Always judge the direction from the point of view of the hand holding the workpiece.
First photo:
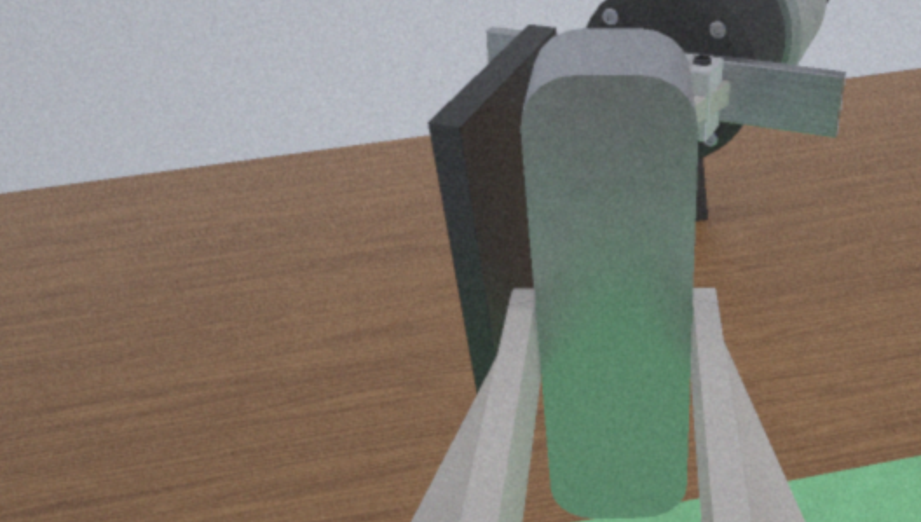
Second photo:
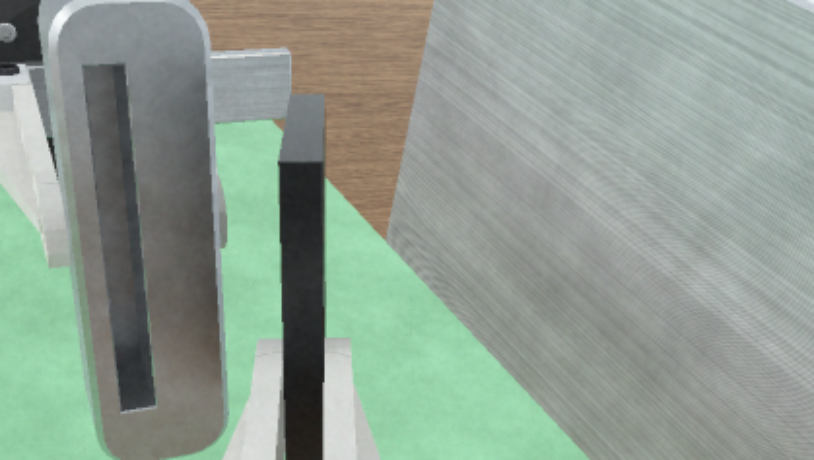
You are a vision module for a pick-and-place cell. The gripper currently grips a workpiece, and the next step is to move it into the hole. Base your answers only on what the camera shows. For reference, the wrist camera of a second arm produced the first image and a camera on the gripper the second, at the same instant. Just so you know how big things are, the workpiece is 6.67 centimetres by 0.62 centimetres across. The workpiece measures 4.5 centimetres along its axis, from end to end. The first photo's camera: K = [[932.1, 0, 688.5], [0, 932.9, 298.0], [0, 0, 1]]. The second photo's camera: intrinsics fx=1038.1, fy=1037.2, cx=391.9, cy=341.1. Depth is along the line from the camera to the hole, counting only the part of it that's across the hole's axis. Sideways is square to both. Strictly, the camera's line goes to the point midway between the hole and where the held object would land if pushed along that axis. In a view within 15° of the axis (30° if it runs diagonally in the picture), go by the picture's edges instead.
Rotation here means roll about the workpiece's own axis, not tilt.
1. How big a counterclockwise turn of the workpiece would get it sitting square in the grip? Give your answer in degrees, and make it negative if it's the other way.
0
